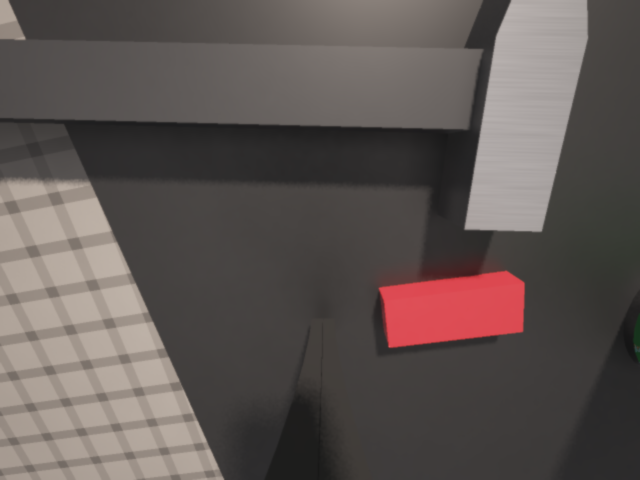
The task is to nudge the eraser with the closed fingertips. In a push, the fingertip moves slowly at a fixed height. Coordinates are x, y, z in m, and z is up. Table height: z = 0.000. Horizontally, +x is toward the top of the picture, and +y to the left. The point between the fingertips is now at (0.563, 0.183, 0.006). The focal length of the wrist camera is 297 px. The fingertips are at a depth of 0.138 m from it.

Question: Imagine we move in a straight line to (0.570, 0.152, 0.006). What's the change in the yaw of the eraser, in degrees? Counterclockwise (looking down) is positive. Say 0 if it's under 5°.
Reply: 0
